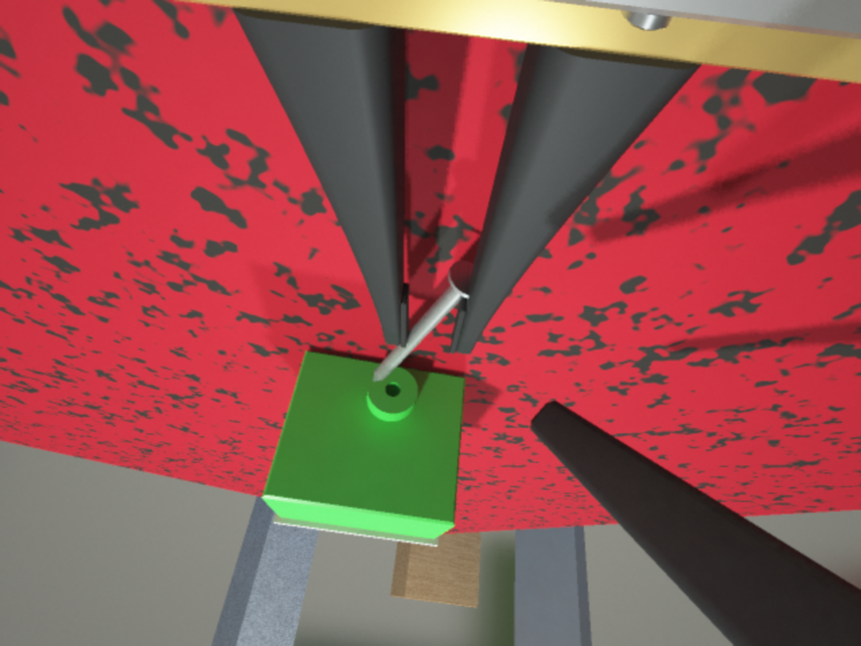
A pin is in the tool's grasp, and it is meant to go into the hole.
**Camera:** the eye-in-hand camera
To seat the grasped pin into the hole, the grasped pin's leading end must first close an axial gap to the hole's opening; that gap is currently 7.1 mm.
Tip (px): [374, 380]
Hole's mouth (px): [392, 389]
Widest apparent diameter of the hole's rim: 16 px
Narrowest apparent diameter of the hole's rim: 14 px
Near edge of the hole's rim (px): [391, 396]
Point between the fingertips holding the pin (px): [429, 341]
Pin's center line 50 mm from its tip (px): [428, 321]
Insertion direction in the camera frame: [-0.15, 0.51, 0.84]
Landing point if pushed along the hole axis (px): [373, 387]
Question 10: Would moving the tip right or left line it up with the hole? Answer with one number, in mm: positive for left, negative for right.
-7.8
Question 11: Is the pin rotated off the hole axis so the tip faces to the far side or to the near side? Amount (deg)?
0°
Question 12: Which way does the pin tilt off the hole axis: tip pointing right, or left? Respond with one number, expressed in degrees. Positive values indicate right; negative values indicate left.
-16
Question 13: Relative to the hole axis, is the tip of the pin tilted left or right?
Left
